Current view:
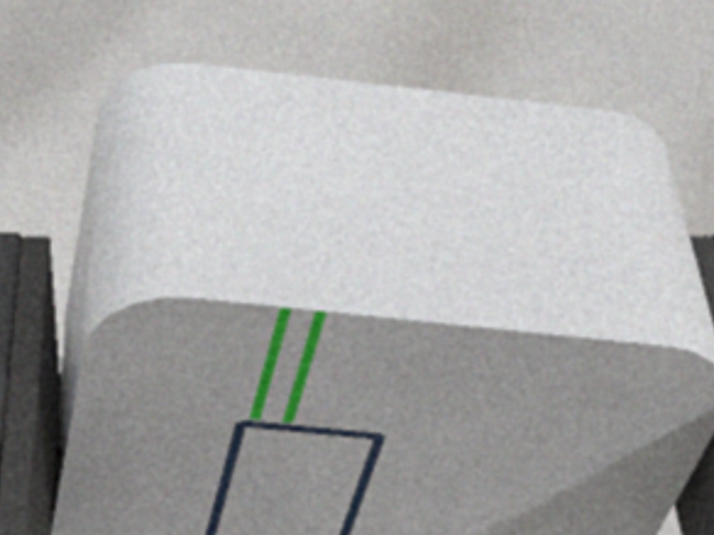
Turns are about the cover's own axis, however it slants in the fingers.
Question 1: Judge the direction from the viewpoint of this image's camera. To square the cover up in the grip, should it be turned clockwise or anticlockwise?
Anticlockwise

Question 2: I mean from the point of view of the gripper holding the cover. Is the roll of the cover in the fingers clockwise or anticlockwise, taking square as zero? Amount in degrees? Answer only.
Clockwise, 8.7°

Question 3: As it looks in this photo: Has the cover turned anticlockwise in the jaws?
No
